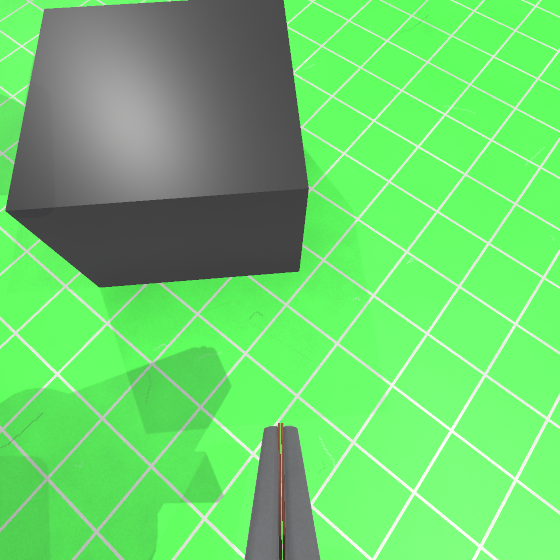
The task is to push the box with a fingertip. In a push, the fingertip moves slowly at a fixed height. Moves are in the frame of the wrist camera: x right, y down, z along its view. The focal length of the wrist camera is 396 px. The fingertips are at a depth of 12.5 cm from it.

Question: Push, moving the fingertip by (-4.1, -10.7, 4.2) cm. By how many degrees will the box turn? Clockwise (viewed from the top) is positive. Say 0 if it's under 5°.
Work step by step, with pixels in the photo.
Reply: The push goes from (280, 438) to (182, 144).
In the photo, it goes mostly up.
The center of mass is at (183, 152). Projected to the push's height, it's at (180, 142).
The push's line passes through the center of mass.
Pushing up, through the center of mass, slides it with almost no turn.
Answer: 0

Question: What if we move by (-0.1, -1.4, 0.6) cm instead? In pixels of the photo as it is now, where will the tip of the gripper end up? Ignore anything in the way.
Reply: (278, 389)

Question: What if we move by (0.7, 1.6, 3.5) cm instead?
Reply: (297, 443)

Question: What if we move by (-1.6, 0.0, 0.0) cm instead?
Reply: (229, 438)

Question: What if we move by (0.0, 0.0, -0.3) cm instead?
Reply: (280, 441)
